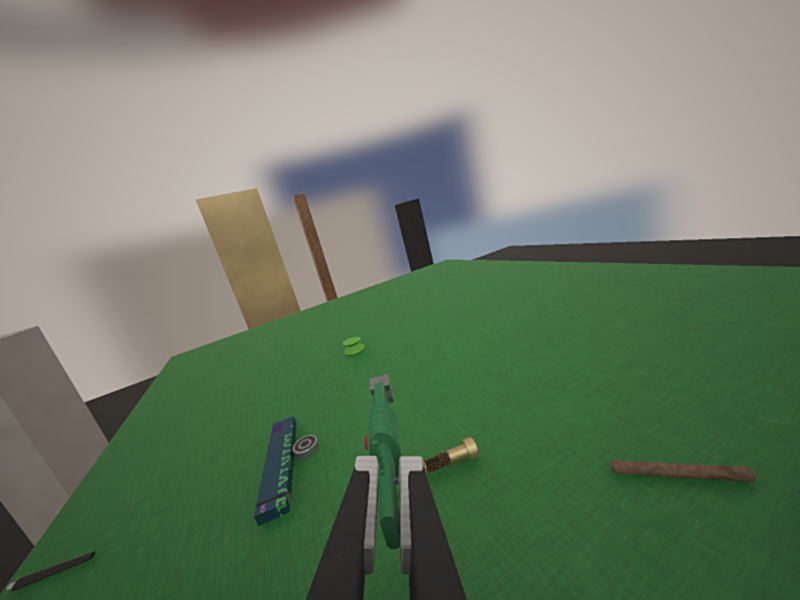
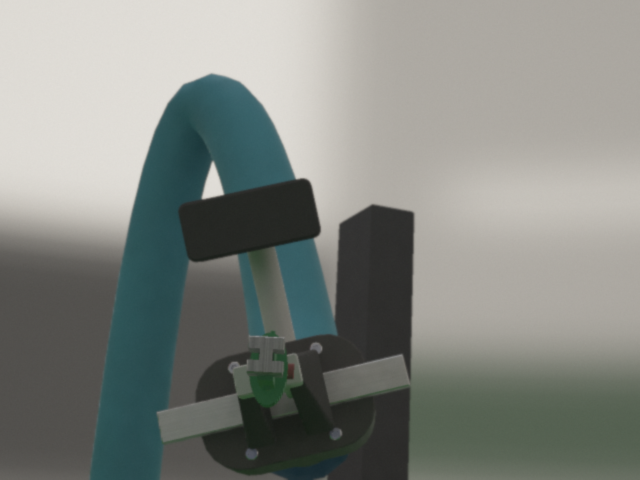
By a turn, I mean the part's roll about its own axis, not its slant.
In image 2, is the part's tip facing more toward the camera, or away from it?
toward

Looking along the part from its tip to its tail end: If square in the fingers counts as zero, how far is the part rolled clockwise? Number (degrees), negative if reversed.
16

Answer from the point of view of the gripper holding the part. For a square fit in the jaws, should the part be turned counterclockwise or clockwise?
clockwise
